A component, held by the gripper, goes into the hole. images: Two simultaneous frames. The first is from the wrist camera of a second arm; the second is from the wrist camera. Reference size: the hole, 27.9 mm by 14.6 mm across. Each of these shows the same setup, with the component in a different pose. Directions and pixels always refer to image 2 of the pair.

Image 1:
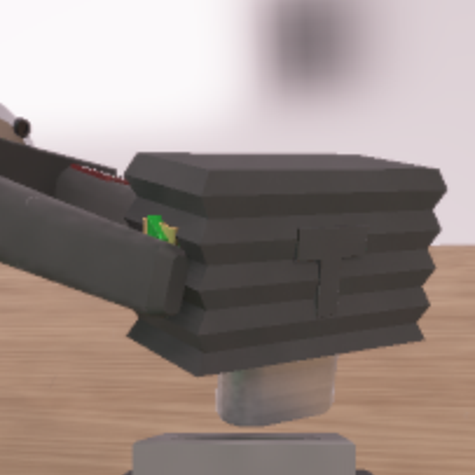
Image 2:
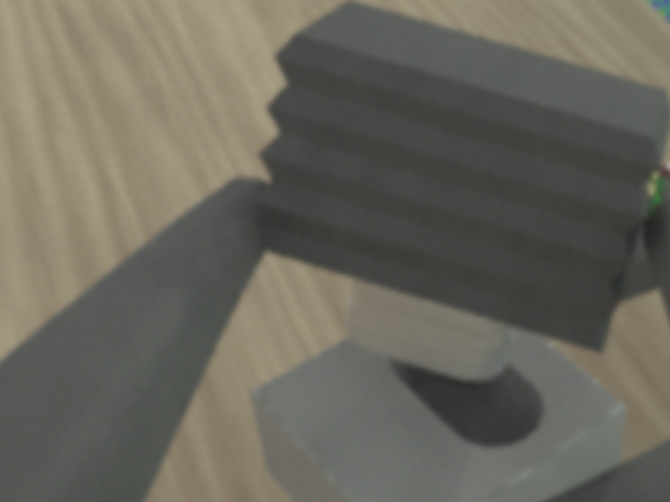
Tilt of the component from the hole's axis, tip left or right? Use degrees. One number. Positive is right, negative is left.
-14
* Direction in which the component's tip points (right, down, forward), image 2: [-0.23, 0.87, 0.43]

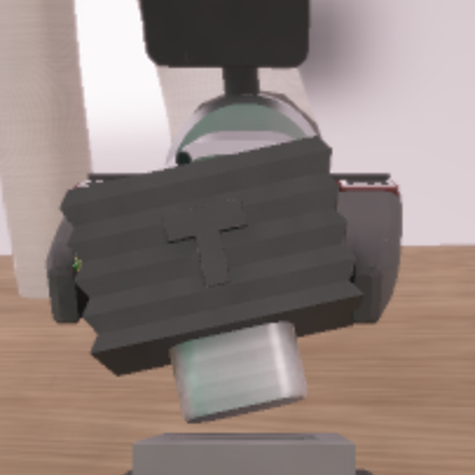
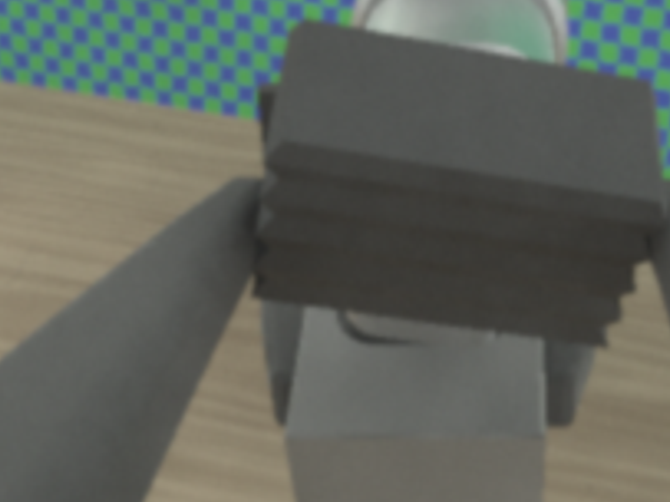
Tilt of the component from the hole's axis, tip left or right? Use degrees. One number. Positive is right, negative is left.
-11
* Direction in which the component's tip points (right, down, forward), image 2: [-0.23, 0.62, 0.75]
